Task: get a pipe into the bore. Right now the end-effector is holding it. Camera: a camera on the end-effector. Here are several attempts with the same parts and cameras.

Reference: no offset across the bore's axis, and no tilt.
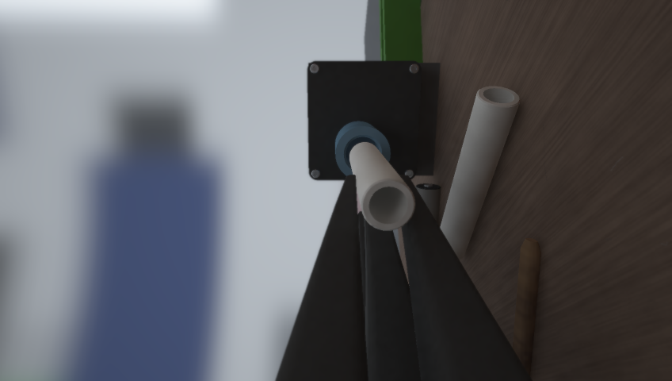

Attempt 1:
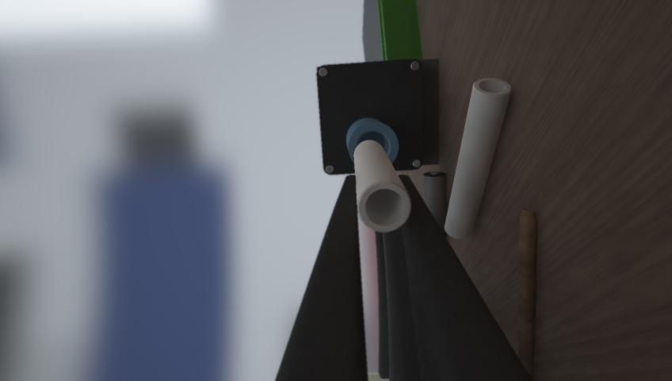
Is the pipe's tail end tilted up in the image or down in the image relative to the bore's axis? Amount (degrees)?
down, 1°
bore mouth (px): (373, 147)
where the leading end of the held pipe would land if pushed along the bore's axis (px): (364, 147)

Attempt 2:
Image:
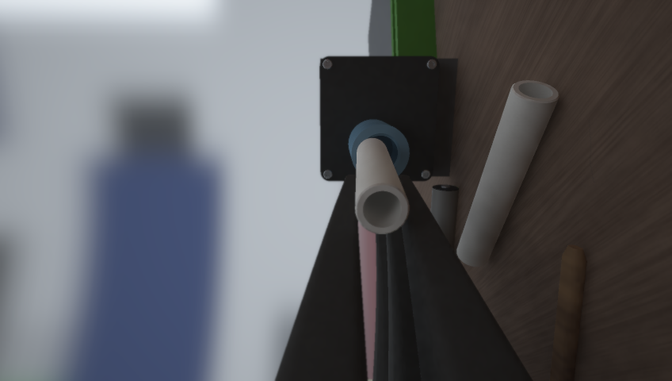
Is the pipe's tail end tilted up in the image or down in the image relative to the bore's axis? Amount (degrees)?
down, 2°
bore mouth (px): (380, 153)
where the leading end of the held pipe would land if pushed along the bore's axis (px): (371, 153)
